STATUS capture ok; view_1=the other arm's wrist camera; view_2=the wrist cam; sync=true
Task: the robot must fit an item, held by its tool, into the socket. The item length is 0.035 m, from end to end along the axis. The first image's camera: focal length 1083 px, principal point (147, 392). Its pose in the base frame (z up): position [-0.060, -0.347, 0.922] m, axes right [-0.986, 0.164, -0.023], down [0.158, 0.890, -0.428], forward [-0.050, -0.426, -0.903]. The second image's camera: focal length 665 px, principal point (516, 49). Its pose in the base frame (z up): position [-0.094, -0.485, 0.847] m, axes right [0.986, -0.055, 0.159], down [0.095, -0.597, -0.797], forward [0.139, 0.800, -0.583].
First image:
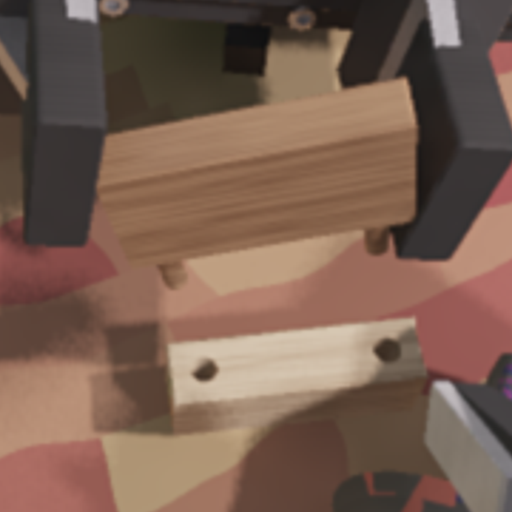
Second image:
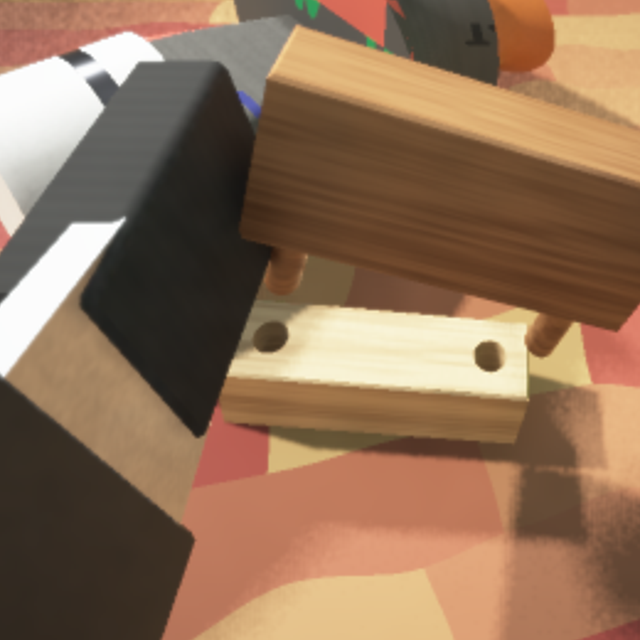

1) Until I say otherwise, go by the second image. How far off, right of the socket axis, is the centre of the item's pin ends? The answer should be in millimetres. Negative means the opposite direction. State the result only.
3.9
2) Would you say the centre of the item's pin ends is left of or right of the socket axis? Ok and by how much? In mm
Right, 3.9 mm
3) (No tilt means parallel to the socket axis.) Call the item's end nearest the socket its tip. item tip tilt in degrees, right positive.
-11
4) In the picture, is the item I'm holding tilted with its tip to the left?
Yes
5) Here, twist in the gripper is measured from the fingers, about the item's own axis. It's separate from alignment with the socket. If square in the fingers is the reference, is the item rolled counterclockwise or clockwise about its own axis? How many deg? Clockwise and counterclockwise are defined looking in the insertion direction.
Counterclockwise, 1°
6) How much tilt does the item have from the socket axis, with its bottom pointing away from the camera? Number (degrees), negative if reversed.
1
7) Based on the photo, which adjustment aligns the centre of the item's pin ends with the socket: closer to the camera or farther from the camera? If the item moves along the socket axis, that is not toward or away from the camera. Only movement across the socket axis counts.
Farther
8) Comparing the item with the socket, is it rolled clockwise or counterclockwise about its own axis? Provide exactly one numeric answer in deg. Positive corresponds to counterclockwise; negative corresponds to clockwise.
-2
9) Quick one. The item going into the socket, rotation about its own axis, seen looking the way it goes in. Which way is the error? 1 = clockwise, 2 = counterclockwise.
1
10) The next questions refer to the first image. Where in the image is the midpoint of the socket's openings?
(295, 359)
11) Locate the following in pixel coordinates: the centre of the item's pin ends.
(275, 264)
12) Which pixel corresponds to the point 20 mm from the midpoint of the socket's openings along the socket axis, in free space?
(308, 303)
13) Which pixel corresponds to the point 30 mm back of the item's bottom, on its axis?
(252, 154)
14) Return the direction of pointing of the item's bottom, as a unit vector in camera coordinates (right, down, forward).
[0.21, 0.40, 0.89]
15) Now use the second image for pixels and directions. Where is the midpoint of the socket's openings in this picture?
(382, 346)
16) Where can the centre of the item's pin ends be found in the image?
(413, 314)
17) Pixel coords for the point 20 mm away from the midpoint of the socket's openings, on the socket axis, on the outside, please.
(388, 266)
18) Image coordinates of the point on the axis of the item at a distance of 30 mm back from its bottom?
(490, 153)
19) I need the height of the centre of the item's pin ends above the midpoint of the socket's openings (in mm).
21.1 mm
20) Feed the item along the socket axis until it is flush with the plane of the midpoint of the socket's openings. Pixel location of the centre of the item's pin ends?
(403, 397)
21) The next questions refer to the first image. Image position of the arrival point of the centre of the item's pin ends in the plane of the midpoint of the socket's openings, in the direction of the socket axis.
(265, 326)
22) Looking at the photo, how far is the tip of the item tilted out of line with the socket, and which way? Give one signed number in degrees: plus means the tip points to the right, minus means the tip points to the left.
10°
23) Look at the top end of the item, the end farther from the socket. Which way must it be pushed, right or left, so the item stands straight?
Right
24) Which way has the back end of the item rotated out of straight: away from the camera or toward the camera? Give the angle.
Toward the camera, 3°
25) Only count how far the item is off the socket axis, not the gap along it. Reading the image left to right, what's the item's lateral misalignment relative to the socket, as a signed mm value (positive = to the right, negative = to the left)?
-6.4 mm
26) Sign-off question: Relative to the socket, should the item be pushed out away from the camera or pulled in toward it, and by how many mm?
In toward the camera, 5.6 mm
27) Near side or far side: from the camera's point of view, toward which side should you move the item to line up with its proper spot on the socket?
Near side
